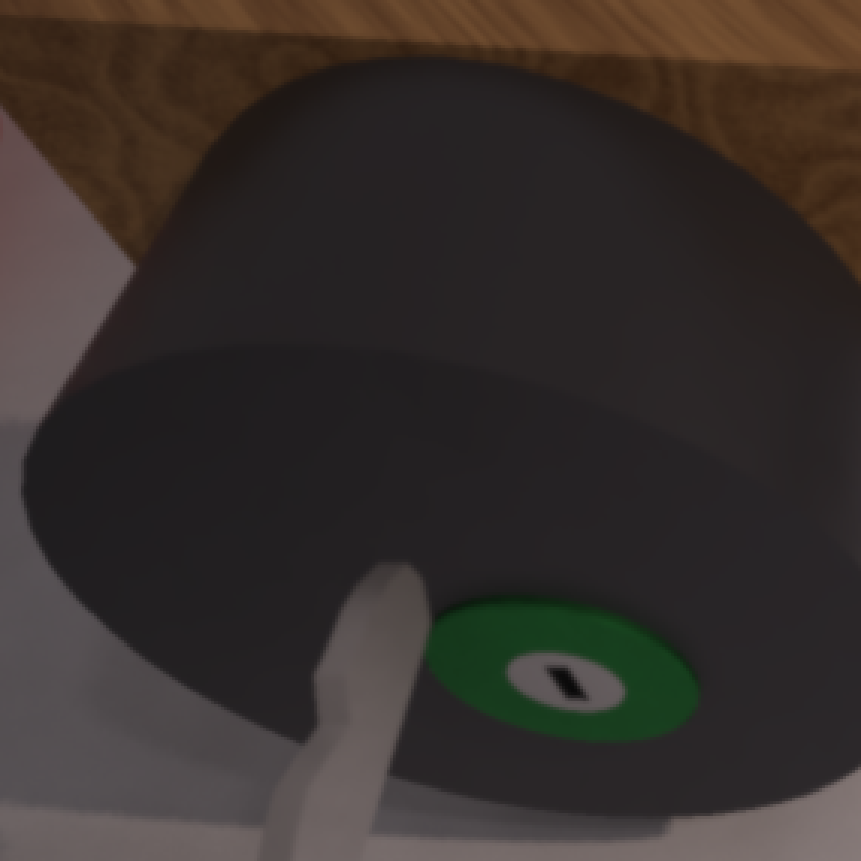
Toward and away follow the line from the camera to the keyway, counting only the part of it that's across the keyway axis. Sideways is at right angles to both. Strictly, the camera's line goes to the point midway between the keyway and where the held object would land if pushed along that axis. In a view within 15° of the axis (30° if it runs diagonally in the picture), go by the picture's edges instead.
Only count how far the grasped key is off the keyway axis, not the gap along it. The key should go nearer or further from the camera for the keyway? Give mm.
Further, 27.4 mm.

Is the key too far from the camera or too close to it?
Too close to the camera, by 27.4 mm.

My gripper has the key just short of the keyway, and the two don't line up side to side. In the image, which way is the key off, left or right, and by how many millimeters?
Left, 17.4 mm
